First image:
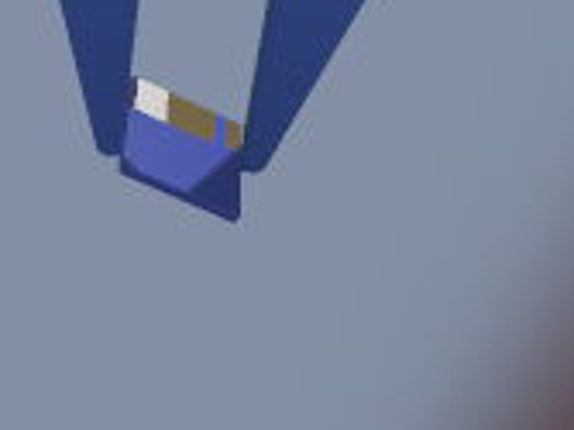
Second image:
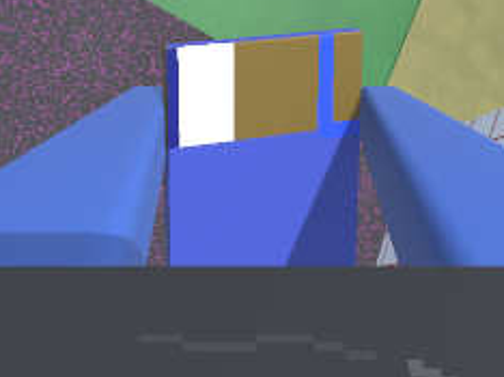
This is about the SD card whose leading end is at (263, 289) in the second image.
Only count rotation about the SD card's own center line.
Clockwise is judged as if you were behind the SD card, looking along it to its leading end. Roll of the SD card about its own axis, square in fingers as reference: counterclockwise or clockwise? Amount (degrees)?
Counterclockwise, 19.4°
